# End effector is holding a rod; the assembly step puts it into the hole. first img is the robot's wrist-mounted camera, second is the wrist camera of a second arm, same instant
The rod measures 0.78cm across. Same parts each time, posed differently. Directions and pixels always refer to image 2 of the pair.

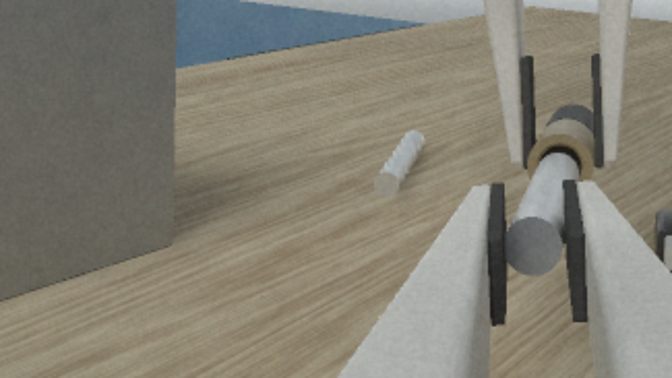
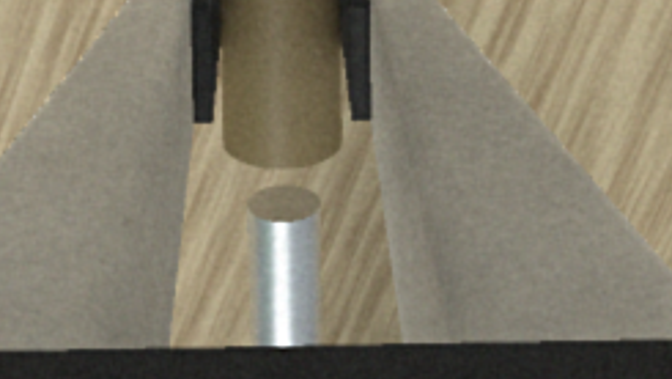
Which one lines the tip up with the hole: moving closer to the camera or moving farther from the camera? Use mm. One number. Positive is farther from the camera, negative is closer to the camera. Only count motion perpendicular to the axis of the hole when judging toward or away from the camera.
-0.2
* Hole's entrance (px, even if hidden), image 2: (282, 140)
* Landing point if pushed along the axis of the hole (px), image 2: (282, 139)

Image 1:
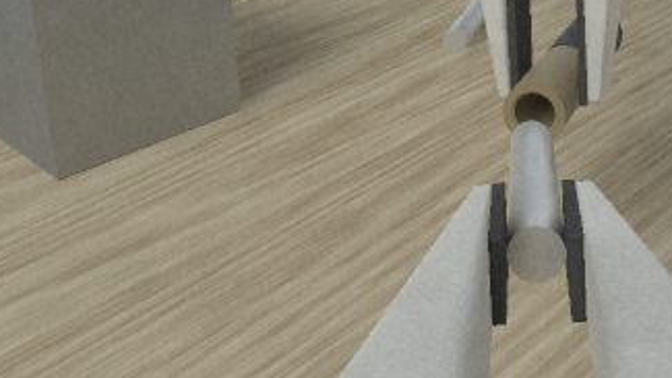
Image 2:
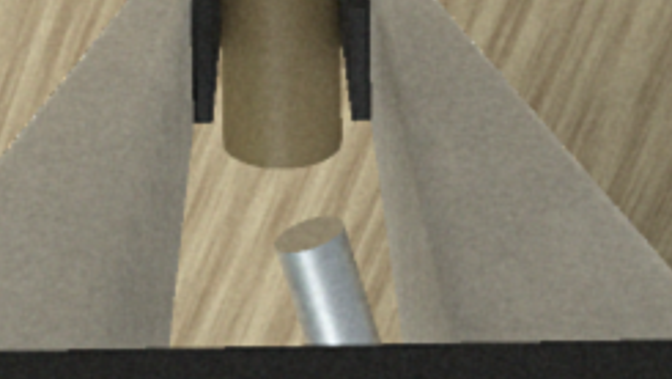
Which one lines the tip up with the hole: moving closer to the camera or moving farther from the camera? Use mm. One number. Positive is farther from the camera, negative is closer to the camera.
-1.1
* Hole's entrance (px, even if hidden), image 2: (282, 140)
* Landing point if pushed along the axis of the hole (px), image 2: (307, 135)

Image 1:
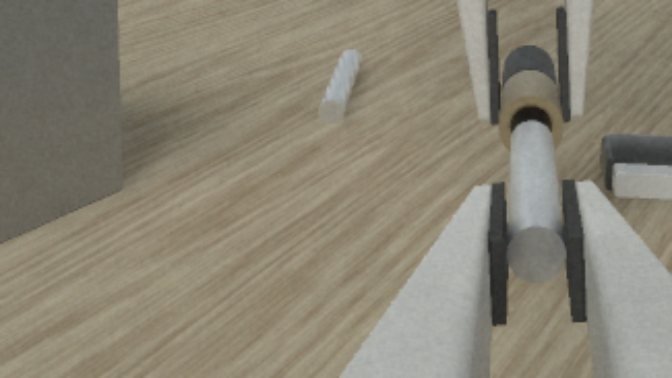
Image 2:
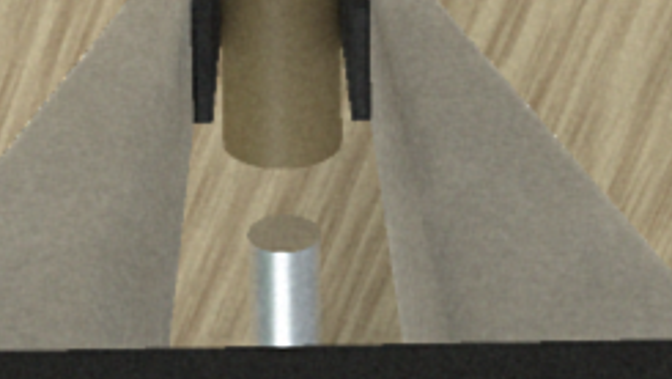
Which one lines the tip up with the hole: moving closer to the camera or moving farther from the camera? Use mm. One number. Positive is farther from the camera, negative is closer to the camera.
0.0
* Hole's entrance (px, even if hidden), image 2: (282, 140)
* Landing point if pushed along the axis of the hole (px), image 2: (282, 140)

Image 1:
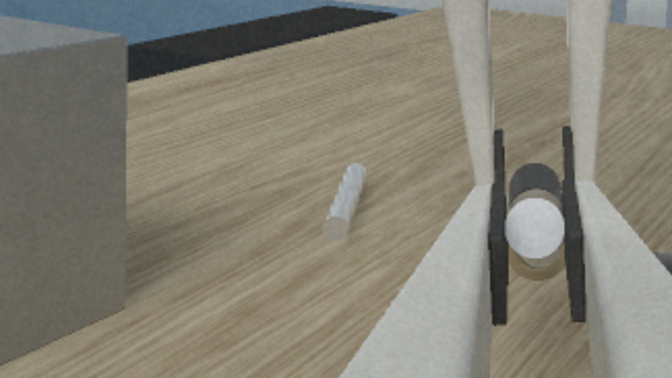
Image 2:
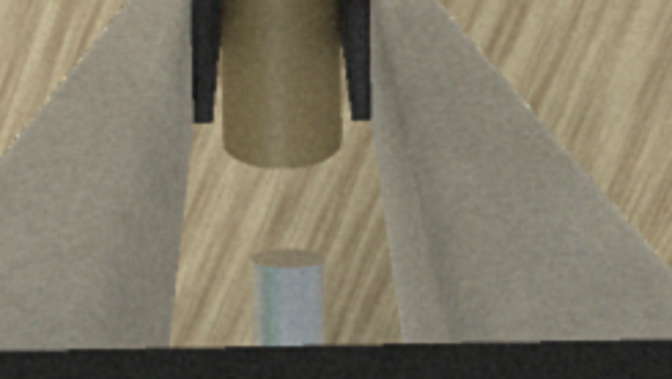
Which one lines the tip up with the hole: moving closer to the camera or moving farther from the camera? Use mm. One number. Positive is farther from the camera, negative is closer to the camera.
3.5
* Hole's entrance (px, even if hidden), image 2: (282, 140)
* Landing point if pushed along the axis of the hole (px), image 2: (286, 156)

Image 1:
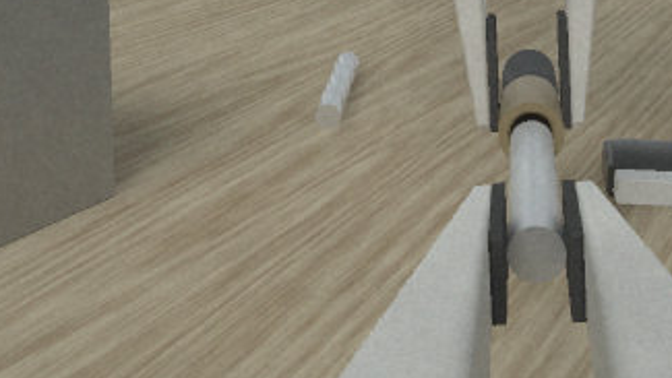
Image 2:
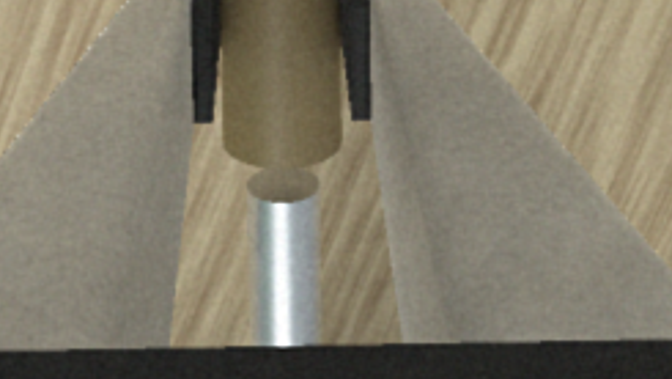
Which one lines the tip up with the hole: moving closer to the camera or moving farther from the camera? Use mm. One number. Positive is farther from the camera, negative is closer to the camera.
0.0
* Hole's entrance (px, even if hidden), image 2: (282, 140)
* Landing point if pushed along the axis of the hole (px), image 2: (282, 140)
